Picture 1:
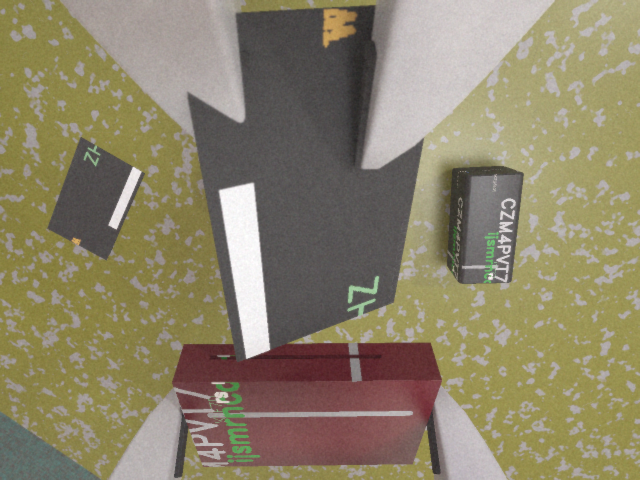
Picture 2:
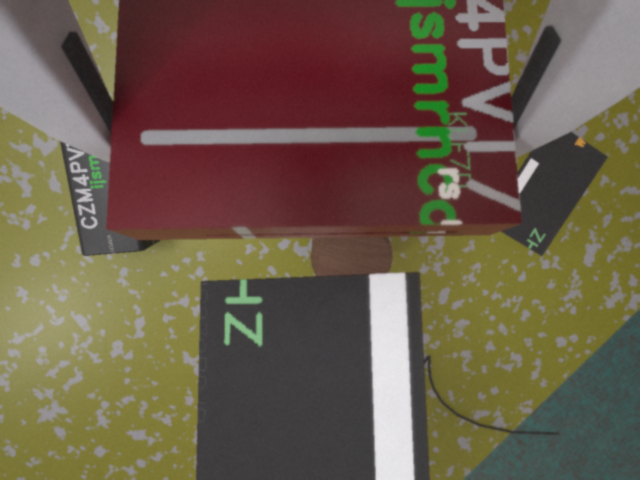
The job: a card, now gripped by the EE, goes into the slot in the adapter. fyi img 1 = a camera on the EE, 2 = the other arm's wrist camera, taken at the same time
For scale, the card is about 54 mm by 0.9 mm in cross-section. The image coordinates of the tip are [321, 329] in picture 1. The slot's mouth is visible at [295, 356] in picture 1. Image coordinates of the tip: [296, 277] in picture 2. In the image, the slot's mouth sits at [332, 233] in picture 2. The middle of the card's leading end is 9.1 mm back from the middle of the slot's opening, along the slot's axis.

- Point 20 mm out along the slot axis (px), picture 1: [294, 313]
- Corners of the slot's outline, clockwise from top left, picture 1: [212, 355], [378, 354], [379, 358], [211, 359]
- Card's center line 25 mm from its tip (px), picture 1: [322, 268]
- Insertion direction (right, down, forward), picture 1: [-0.01, 0.79, 0.61]
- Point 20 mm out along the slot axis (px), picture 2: [333, 327]
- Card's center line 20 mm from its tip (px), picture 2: [297, 369]
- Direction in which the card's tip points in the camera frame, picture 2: [-0.01, -0.99, 0.13]
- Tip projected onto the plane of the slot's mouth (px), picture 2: [296, 236]
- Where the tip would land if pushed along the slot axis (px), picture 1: [320, 348]
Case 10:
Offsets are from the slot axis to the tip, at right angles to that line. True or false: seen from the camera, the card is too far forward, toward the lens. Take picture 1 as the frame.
False
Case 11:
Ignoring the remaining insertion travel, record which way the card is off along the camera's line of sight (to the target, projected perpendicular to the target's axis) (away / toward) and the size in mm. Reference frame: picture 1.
Away, 3 mm
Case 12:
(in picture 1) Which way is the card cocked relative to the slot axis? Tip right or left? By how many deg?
0°
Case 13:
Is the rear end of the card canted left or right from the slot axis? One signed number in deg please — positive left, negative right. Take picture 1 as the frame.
0
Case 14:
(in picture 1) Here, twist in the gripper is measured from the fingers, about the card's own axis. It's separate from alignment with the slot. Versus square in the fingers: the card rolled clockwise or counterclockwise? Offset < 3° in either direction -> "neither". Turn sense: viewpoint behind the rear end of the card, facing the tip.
Counterclockwise
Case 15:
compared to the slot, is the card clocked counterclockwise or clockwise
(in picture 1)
counterclockwise
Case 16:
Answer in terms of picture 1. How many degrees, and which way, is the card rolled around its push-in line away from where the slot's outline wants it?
25° counterclockwise.
